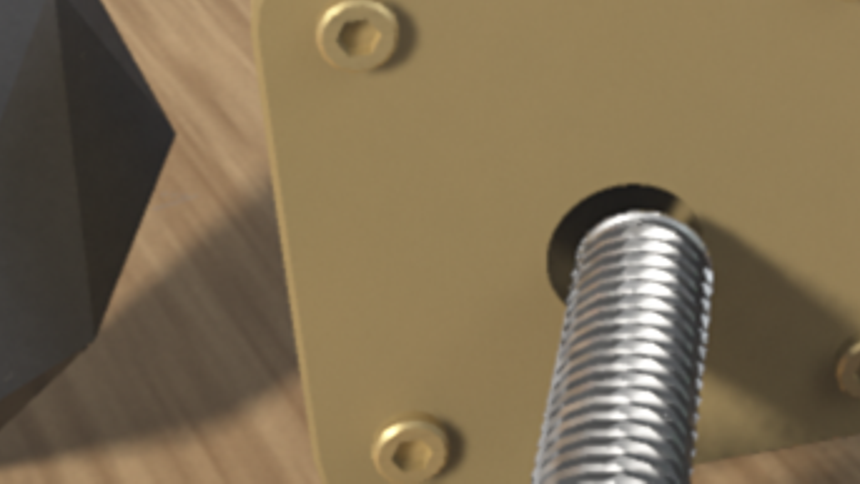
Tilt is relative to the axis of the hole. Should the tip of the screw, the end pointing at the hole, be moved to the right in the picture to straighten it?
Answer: No
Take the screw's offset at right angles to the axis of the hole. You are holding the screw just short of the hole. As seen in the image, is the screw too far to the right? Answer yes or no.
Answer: Yes
